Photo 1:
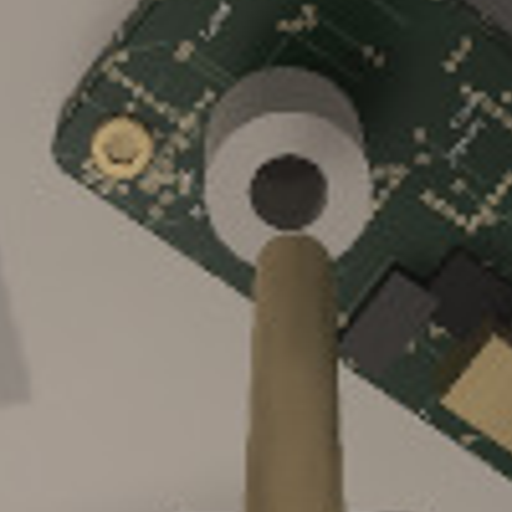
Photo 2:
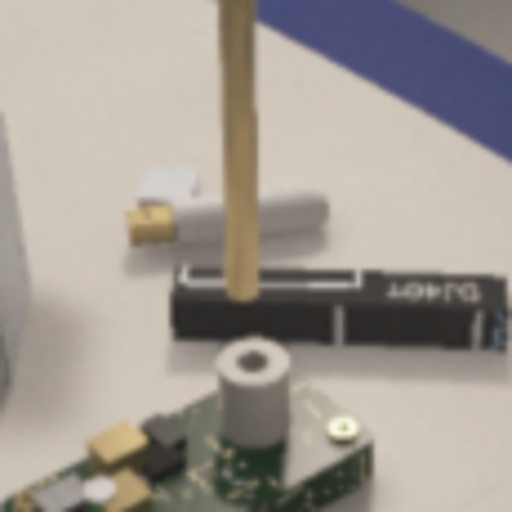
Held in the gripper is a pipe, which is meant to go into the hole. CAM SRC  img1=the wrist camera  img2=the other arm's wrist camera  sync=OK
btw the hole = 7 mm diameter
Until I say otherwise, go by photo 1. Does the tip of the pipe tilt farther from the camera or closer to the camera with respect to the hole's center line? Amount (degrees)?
1° farther

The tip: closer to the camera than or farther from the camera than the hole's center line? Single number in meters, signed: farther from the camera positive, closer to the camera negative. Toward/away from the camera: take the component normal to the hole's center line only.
0.0016

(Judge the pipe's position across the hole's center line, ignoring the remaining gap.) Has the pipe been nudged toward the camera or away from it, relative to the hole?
Away from it
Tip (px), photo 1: [294, 269]
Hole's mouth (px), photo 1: [288, 193]
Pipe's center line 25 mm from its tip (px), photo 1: [294, 369]
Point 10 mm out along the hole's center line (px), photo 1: [292, 226]
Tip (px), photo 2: [242, 291]
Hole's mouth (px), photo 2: [253, 361]
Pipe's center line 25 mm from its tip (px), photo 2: [240, 176]
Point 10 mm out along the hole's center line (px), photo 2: [251, 321]
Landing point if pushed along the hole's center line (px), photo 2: [245, 360]
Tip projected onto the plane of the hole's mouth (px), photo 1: [288, 210]

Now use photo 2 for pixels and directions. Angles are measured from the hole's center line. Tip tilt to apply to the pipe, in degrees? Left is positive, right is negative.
-2°

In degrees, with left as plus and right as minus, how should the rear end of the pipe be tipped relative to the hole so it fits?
+2°
